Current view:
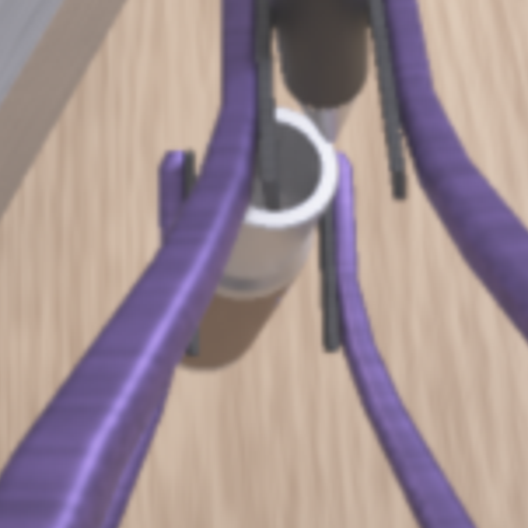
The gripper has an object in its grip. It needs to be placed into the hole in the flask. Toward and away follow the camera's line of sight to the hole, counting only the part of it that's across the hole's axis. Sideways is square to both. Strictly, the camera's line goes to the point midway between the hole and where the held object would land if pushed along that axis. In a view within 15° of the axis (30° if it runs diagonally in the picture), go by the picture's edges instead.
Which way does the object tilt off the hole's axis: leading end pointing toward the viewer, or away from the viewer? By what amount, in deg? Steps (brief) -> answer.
Leading end at [330, 137]
30 mm back along its center line: [322, 43]
If it were straight, that would be at [387, 28]
The difference has a component of 37.3 px toward the viewer
At about 8.61 px/mm, that's 37.3 / 8.61 = 4.3 mm
Its back end leans asin(4.3 / 30) = 8° that way, so its leading end points away from the viewer
Answer: away, 8°

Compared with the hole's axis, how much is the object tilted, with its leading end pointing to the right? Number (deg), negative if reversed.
10
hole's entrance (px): [272, 165]
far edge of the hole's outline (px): [292, 124]
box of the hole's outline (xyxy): [220, 119, 322, 212]
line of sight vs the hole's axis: 23°
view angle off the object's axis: 19°
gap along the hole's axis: 11.1 mm
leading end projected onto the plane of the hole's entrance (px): [313, 169]
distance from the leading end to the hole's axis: 5.3 mm
